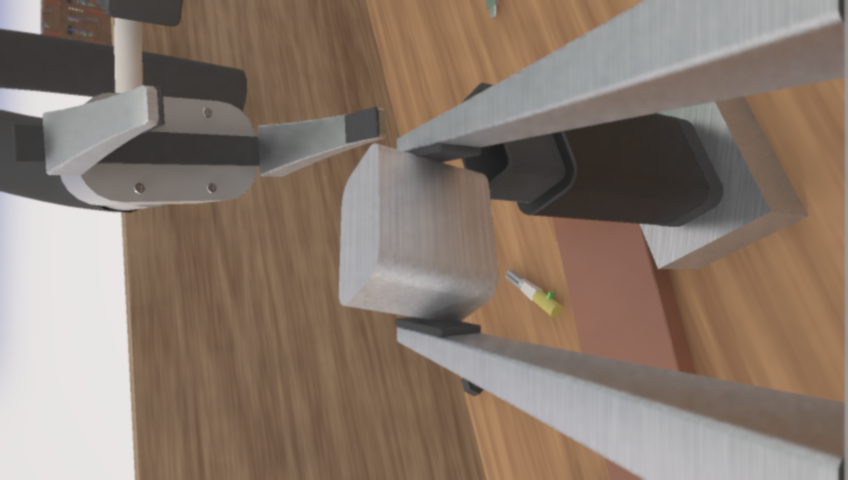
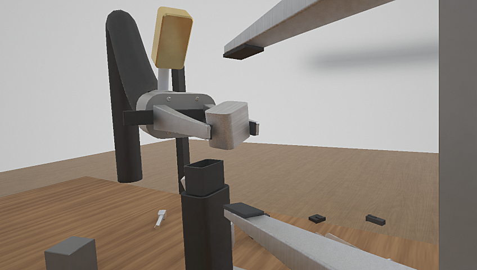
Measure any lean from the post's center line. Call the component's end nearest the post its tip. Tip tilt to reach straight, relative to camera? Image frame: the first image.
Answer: 12° away from the camera.

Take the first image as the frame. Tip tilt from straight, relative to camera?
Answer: 12° toward the camera.

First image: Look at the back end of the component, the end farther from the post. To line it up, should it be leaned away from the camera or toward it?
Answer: Toward it

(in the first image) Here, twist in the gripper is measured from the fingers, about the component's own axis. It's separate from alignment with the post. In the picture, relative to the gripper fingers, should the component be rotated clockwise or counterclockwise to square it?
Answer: It should be rotated clockwise.

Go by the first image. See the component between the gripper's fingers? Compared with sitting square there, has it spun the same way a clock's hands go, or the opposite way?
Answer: It has spun the opposite way to a clock's hands, by 28°.

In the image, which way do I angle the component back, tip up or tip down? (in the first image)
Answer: Tip up

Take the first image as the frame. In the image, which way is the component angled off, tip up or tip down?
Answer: Tip down

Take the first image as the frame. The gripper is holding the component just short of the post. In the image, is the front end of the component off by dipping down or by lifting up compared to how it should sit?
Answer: down

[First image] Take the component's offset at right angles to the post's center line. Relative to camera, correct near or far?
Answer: Far

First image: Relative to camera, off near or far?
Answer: Near

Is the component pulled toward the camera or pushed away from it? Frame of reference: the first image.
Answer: pulled

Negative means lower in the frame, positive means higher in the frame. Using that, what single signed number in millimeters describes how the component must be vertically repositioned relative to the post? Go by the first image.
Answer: +28.9 mm

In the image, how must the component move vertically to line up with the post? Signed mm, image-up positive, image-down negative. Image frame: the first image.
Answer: +28.9 mm

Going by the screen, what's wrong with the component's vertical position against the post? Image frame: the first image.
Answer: It's low
